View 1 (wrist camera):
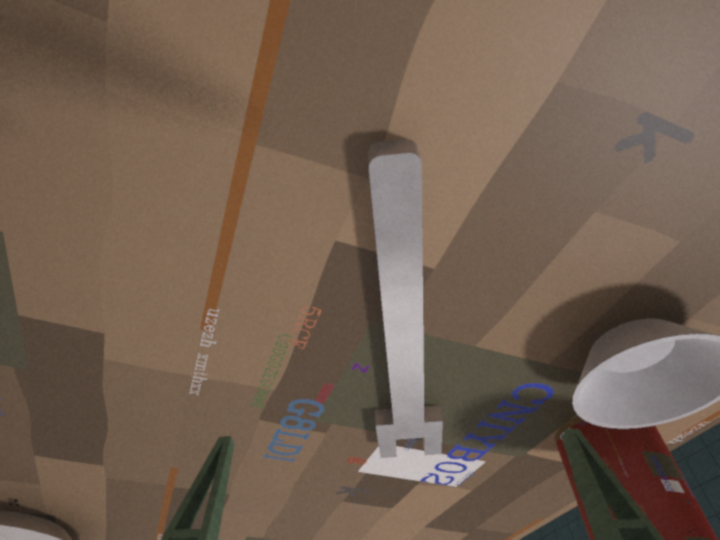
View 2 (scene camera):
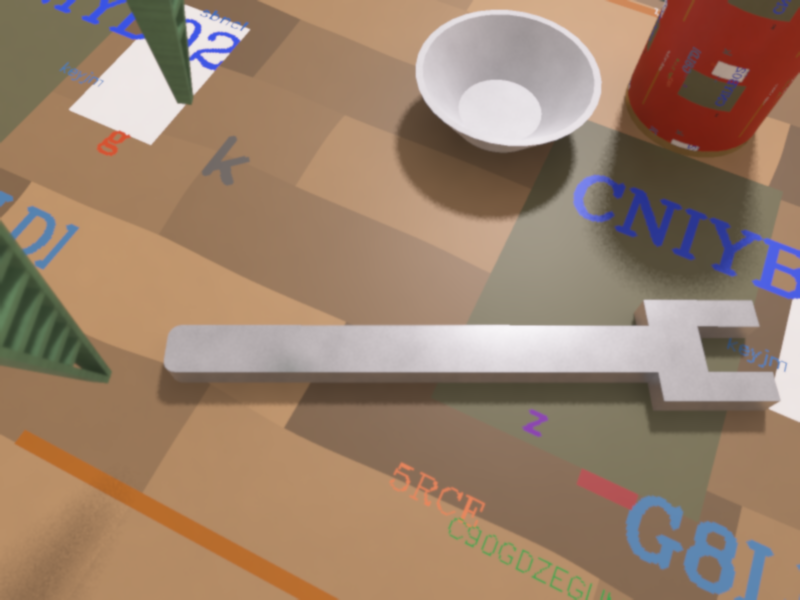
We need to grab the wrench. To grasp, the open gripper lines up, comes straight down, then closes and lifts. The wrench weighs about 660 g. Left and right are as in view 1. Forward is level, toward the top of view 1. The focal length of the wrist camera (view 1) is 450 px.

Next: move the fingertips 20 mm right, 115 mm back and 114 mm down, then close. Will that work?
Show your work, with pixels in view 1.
Open fingertips: (334, 359) and (475, 356)
Their height above the table: 7 mm
Way in: clear.
The fingers overlap it by 6 mm from their tips.
Width at the pads: 21 mm
Once gripped, the pads press on it about 5° from head-on.
Weight: about 660 g
Center of mass: (404, 357), 1 mm horizontally from the middle of where it's gripped
The pads can hold that.
Answer: Yes
